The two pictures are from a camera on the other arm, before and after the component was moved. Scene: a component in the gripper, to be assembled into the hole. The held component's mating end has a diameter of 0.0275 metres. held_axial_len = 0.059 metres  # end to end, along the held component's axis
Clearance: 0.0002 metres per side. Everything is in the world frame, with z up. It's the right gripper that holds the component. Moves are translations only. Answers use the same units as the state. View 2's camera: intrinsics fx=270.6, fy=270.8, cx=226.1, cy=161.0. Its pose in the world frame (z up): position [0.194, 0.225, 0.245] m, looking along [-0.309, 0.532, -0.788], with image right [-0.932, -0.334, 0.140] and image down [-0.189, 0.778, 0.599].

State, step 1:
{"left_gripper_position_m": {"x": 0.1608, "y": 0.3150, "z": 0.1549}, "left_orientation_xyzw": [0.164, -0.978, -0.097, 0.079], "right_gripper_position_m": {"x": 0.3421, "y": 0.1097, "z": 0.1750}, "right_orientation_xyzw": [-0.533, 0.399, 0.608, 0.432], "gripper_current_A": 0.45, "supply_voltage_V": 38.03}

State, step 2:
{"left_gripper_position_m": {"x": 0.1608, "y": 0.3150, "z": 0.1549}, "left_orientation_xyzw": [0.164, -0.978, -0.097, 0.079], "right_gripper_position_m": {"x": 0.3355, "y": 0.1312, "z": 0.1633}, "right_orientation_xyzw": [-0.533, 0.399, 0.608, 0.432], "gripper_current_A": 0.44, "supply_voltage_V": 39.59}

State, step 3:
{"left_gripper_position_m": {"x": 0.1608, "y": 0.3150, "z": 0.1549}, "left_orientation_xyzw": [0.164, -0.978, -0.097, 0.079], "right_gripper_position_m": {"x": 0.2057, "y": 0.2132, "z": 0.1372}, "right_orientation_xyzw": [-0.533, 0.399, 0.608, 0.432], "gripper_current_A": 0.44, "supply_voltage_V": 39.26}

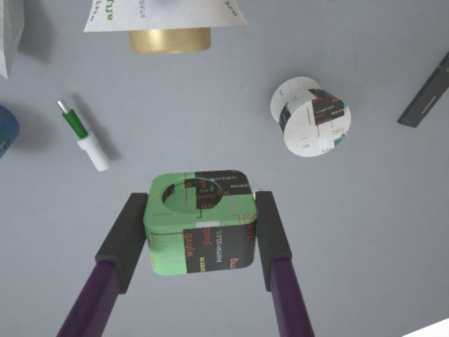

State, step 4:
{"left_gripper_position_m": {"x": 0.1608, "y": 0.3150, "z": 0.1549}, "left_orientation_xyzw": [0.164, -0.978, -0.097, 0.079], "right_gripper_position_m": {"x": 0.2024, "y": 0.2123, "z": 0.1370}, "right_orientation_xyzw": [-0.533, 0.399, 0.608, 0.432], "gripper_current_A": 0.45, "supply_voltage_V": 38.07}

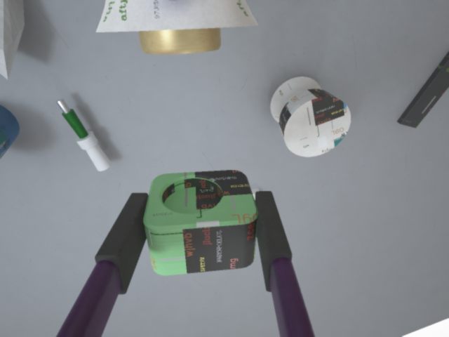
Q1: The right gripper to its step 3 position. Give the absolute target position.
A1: {"x": 0.2057, "y": 0.2132, "z": 0.1372}
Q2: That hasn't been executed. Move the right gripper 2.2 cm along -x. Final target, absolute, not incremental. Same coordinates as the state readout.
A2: {"x": 0.1804, "y": 0.2123, "z": 0.1370}
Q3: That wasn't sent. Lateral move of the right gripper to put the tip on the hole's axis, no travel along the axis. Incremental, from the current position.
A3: {"x": -0.0001, "y": 0.0000, "z": 0.0000}
